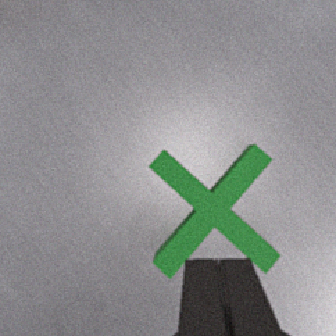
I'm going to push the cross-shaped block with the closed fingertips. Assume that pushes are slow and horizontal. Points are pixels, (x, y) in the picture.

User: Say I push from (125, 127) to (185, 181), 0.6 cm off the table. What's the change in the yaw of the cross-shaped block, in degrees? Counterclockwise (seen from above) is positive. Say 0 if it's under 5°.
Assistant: 0
